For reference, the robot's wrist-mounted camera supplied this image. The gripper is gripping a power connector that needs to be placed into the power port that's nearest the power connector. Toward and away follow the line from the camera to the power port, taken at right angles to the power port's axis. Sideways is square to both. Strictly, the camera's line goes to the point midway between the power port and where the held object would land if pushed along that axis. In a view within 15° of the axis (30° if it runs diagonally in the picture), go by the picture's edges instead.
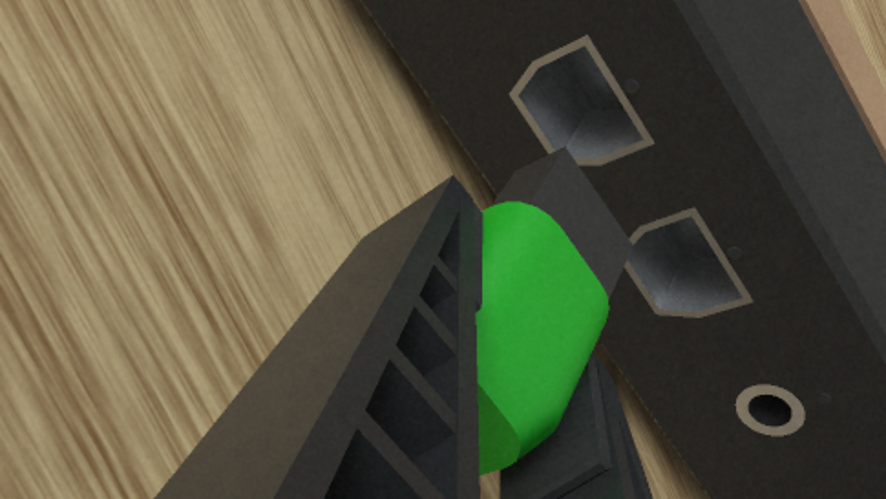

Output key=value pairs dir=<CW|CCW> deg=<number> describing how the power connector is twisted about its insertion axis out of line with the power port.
dir=CCW deg=2

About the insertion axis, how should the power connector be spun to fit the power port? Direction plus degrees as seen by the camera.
CW 2°

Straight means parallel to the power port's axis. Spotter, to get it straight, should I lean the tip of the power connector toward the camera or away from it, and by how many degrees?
Toward the camera, 3°

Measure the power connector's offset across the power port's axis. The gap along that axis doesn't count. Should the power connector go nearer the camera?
No

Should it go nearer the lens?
No

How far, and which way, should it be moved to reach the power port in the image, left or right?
5.0 mm left
